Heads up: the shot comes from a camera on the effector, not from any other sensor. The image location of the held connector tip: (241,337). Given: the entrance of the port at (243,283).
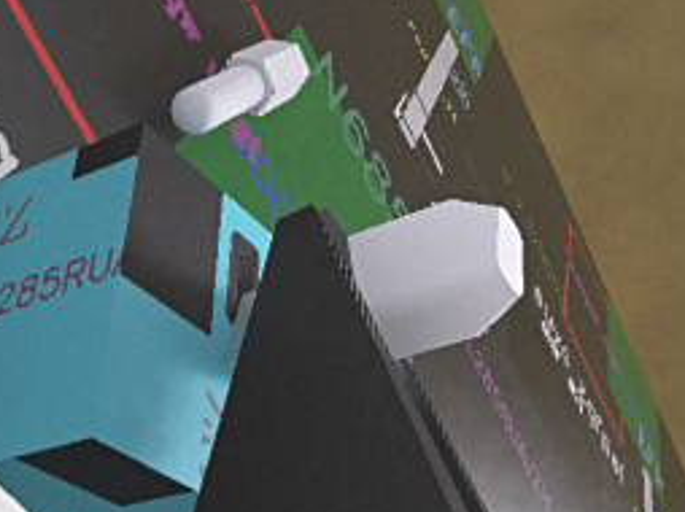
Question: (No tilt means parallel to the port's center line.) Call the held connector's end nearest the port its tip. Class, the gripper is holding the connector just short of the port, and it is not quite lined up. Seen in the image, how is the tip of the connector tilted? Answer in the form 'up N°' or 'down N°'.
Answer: down 1.8°
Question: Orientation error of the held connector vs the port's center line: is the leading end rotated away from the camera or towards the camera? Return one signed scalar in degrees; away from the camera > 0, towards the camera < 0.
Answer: 3.0
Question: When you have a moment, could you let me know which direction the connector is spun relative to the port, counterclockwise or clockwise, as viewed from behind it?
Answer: Clockwise
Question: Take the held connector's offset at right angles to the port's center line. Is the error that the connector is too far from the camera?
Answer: No
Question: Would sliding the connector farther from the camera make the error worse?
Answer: No
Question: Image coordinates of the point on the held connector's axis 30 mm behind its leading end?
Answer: (439,273)
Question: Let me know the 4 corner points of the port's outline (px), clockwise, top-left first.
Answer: (235,236), (256,253), (251,332), (229,315)
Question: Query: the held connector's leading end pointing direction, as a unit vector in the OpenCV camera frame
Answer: [-0.83, 0.35, 0.44]
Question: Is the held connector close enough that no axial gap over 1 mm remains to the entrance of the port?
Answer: yes
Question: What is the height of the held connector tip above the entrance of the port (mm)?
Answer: 0.4 mm
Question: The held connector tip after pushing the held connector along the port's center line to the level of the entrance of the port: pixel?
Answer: (238,338)
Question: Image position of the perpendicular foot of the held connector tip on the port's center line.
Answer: (245,282)
